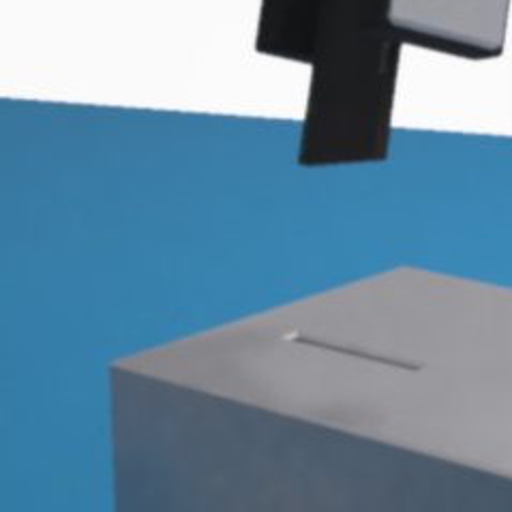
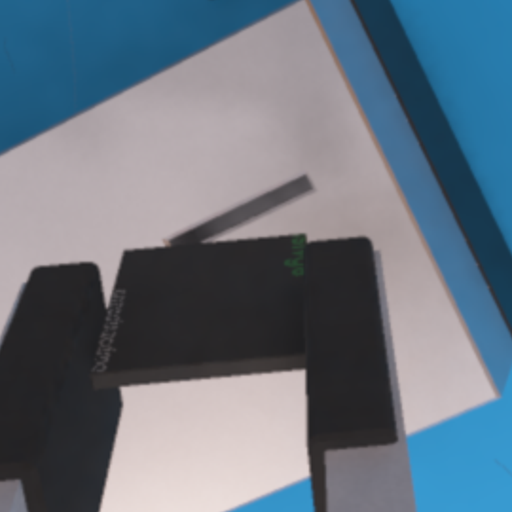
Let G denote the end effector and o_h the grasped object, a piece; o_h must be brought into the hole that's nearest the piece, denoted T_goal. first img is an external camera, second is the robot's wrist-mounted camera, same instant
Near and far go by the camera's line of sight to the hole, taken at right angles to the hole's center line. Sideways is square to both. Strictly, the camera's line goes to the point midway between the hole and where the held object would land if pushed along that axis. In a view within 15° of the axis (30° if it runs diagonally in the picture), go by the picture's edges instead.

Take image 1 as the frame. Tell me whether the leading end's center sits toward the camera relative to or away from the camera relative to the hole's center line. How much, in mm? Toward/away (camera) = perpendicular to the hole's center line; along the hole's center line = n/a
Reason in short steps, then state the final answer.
Image 1: leading end at (340, 162), hole at (354, 350)
Image 2: leading end at (216, 248), hole at (238, 215)
Let g be the gap along the axis, d the offset away from image 1's camera, and s the offset to the right in image 1
s ≈ -1.8 mm
In image 1 it looks 27.1 mm out along the axis: 0.95 g + 0.31 d = 27.1
In image 2 it looks 2.4 mm across the axis (down is positive): 0.78 d + 0.63 s = 2.4
Solving: g = 27.0 mm, d = 4.5 mm
So: Away, 4.5 mm
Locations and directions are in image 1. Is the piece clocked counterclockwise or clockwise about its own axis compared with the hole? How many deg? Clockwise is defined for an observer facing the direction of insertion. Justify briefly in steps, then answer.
Across its leading end, its midline runs from (333, 161) to (346, 164)
Matched to the hole, that would run from (335, 161) to (344, 164)
So it's rolled about 23° clockwise
So: Clockwise, 23 degrees
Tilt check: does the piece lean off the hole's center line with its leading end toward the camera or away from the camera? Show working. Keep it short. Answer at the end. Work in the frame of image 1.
If it were straight, the piece would be seen about 78° from end-on
It's seen about 97° from end-on
Its back end leans 97 - 78 = 19° away from the camera, so its leading end points toward the camera
So: Toward
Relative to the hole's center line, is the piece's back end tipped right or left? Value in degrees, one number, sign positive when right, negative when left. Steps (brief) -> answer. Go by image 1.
Leading end at (340, 162)
10 mm back along its center line: (349, 94)
If it were straight, that would be at (339, 94)
The difference has a component of 10.2 px right
At about 6.98 px/mm, that's 10.2 / 6.98 = 1.5 mm
Its back end leans asin(1.5 / 10) = 9° that way, so its leading end points left
So: 9
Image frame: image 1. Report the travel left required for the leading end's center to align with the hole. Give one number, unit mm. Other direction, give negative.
-1.8
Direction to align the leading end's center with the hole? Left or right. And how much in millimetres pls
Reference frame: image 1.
Right, 1.8 mm
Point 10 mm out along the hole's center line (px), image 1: (353, 284)
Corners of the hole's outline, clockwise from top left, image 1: (285, 337), (297, 333), (425, 364), (414, 369)
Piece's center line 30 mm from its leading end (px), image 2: (201, 363)
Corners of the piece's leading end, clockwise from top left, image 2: (123, 249), (306, 232), (307, 246), (125, 263)
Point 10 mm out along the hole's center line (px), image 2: (218, 225)
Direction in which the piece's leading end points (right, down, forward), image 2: [-0.05, -0.39, 0.92]
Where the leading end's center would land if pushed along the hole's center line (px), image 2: (269, 217)
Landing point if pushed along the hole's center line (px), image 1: (341, 341)
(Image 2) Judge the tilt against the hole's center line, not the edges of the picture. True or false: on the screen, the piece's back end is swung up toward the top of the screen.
False
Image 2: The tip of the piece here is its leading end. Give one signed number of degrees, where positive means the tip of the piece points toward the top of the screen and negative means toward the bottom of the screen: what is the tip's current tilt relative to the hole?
20
